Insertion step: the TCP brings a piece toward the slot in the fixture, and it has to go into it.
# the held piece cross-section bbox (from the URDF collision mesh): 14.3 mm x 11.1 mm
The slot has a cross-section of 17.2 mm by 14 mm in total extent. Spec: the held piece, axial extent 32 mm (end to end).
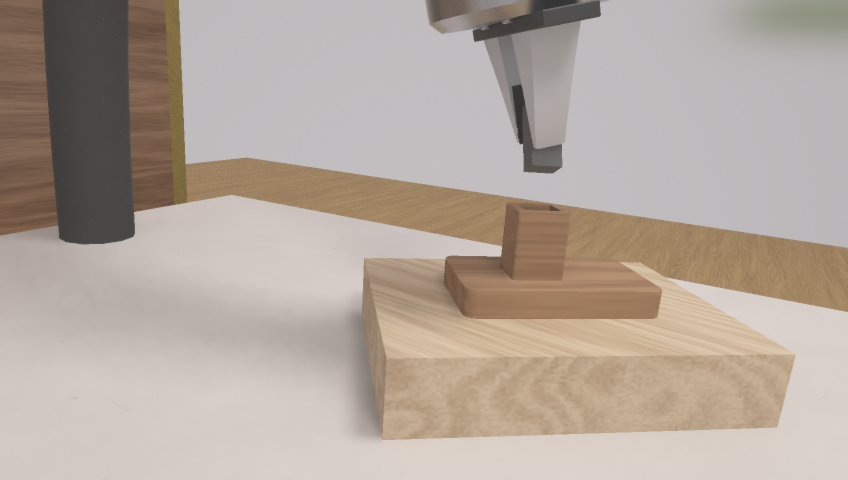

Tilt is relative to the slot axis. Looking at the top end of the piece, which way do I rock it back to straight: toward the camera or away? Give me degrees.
Toward the camera, 24°
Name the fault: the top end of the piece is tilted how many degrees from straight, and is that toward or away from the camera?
24 degrees away from the camera
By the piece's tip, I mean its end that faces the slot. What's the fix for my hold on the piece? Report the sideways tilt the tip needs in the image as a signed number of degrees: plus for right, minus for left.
-8°
